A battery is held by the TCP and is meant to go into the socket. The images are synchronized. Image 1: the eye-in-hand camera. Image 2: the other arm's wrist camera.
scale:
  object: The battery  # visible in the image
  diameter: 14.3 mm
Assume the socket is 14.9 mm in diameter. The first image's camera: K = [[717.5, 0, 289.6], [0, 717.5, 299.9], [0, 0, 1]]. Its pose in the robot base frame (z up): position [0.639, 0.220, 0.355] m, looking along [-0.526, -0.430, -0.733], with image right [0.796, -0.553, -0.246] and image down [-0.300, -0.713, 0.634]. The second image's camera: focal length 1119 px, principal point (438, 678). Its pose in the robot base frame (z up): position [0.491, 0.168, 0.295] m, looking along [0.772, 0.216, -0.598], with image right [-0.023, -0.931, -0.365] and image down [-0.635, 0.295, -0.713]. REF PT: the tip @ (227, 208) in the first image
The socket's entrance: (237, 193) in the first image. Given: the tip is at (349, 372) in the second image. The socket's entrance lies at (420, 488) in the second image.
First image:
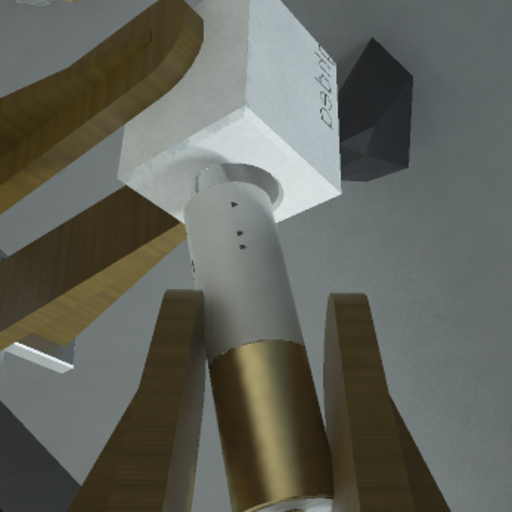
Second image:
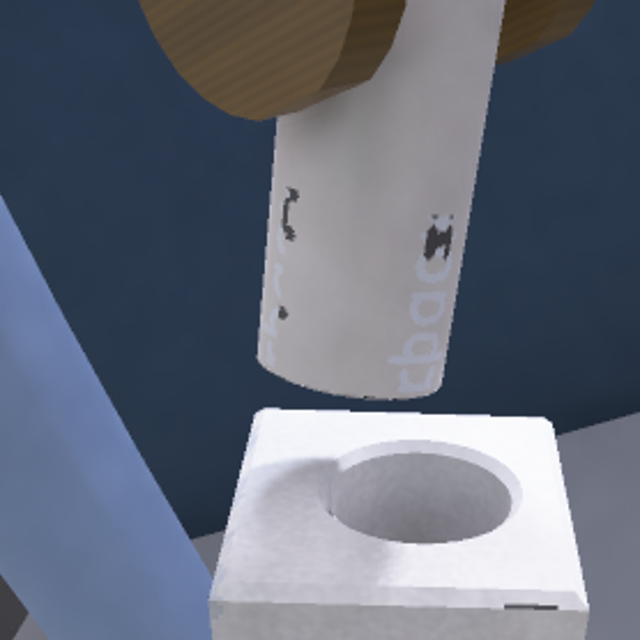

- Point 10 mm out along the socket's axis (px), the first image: (234, 240)
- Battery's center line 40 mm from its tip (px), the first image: (273, 441)
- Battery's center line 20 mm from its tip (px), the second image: (386, 84)
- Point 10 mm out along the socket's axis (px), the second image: (424, 369)
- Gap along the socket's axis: 8.1 mm
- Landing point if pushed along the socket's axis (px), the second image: (350, 466)
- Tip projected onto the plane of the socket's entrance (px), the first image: (229, 169)

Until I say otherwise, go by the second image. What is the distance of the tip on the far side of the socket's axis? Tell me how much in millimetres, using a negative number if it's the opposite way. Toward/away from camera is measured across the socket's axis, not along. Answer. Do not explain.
3.2

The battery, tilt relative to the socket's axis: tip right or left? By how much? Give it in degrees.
Left, 7 degrees

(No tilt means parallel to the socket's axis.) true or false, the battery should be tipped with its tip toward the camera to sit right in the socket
false

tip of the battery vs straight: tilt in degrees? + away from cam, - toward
-9°
